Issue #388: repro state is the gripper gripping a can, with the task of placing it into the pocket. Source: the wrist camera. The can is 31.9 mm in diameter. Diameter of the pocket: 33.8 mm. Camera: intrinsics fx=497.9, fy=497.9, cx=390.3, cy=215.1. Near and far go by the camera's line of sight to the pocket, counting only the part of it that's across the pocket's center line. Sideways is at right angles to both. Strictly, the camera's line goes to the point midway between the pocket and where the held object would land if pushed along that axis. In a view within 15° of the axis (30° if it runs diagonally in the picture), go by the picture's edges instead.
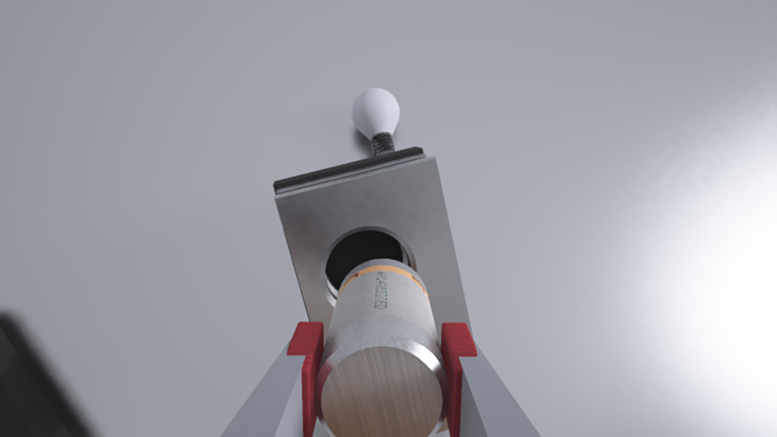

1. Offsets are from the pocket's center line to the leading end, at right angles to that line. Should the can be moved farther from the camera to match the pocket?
No
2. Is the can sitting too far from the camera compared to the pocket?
Yes
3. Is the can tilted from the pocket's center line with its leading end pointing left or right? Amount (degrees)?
right, 9°
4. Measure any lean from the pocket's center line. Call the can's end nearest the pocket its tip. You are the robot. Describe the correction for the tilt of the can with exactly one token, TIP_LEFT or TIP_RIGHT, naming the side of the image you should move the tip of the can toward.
TIP_LEFT
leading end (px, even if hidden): (382, 300)
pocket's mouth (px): (369, 273)
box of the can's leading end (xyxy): [344, 262, 421, 336]
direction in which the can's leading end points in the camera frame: [-0.01, -0.20, 0.98]
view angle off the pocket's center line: 19°
